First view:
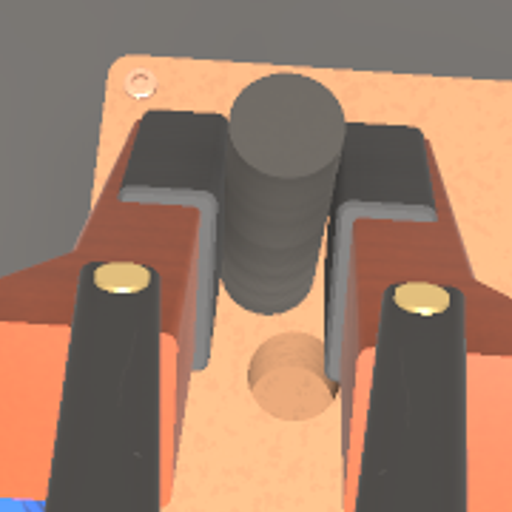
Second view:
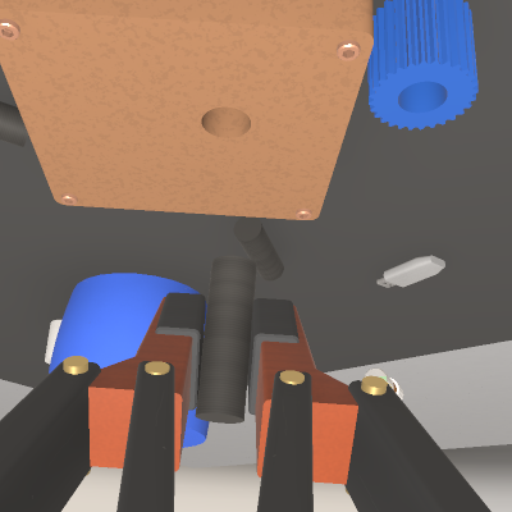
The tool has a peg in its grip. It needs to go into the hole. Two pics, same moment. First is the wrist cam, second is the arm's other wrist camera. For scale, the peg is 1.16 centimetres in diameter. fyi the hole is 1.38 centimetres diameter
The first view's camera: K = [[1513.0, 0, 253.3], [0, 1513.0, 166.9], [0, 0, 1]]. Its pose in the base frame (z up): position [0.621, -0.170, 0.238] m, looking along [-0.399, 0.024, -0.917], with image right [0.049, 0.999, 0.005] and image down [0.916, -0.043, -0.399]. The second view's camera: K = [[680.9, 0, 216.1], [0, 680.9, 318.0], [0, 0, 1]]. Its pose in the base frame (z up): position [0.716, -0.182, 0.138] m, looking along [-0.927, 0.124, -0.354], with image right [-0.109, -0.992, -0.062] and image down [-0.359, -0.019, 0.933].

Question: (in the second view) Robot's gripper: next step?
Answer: Shift the peg 5 mm left and 1 mm towards the camera. Then push it straight in.
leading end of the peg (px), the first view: [267, 270]
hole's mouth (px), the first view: [294, 376]
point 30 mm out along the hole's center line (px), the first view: [300, 312]
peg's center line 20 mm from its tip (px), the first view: [276, 204]
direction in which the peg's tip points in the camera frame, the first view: [-0.04, 0.42, 0.90]
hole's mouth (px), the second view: [226, 123]
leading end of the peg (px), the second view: [234, 265]
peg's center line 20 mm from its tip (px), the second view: [227, 339]
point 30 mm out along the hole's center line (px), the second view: [219, 218]
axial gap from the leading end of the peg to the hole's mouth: 43 mm
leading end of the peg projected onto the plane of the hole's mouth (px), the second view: [242, 126]
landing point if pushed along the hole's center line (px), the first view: [263, 367]
